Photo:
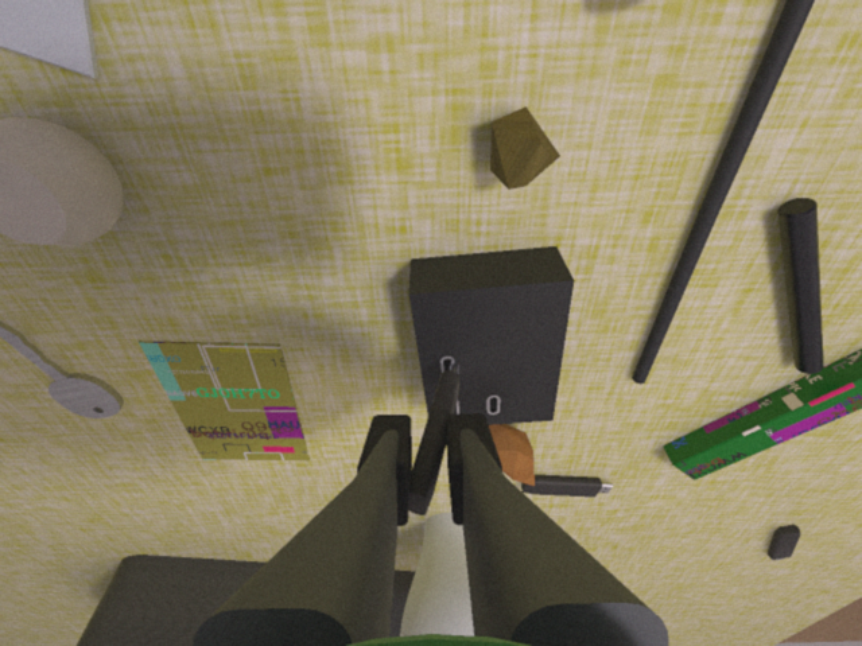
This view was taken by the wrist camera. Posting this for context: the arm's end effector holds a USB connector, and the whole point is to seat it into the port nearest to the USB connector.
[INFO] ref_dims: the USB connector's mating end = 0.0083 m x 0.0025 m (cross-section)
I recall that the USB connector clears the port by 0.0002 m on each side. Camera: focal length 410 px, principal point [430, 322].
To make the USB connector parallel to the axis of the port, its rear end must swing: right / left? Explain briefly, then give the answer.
Leading end at [454, 368]
30 mm back along its center line: [433, 446]
If it were straight, that would be at [461, 447]
The difference has a component of 28.2 px left
At about 3.66 px/mm, that's 28.2 / 3.66 = 7.7 mm
Its rear end leans asin(7.7 / 30) = 15° that way, so its leading end points right
=> Right
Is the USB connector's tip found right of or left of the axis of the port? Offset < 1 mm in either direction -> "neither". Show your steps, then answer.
Leading end at [454, 368], port at [448, 367]
Gap along the axis ≈ 0.5 mm
Pushed straight in, it lands at [454, 367]
Its miss has a component of 6.6 px right
Scale that way ≈ 3.04 px/mm
Offset = 6.6 / 3.04 = 2.2 mm
=> Right
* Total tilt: 15°
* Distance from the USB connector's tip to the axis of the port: 2.2 mm
